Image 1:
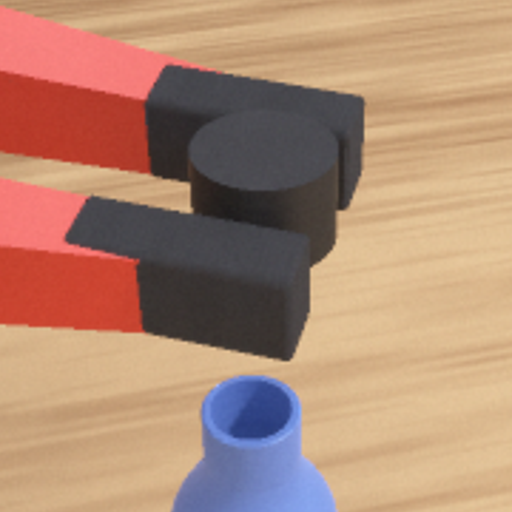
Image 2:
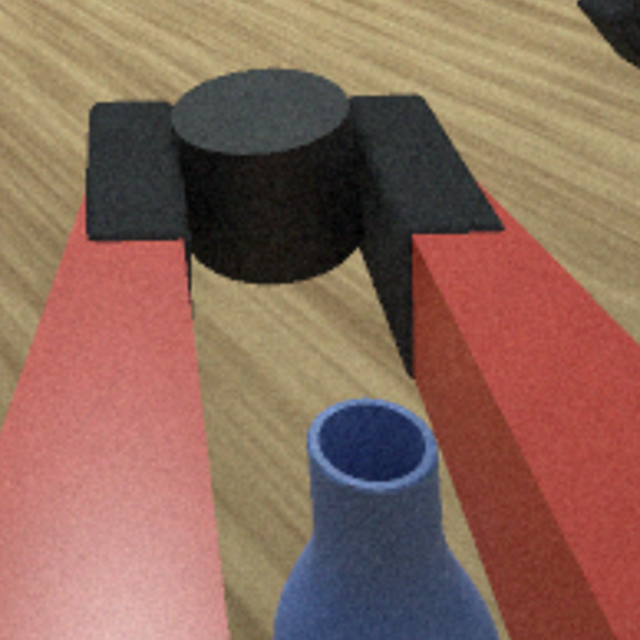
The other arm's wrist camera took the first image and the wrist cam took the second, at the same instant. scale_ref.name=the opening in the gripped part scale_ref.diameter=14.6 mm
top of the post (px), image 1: (251, 409)
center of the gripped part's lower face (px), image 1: (264, 235)
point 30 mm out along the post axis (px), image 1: (246, 233)
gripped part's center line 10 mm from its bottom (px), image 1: (264, 169)
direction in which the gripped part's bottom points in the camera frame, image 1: [-0.02, 0.82, 0.57]
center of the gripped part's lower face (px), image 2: (275, 231)
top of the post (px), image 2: (371, 441)
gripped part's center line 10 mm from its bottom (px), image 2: (262, 137)
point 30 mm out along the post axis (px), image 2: (350, 157)
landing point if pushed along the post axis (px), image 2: (291, 449)
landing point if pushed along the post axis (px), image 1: (267, 365)

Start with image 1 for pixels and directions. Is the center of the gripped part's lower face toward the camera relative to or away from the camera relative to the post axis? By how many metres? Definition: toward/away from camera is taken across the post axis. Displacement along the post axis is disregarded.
away, 0.008 m

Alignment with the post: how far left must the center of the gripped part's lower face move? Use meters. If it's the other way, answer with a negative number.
0.002

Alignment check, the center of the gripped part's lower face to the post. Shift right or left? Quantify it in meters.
left, 0.002 m

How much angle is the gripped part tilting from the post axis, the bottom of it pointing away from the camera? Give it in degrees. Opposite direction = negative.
-3

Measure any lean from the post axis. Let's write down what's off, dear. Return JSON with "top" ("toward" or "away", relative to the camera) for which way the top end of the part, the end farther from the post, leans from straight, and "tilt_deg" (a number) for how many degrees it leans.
{"top": "away", "tilt_deg": 3}

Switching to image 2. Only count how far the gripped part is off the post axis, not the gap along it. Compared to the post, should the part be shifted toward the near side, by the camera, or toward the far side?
Toward the far side, 1 mm.

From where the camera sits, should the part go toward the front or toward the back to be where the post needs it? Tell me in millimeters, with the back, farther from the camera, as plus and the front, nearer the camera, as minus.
+1 mm
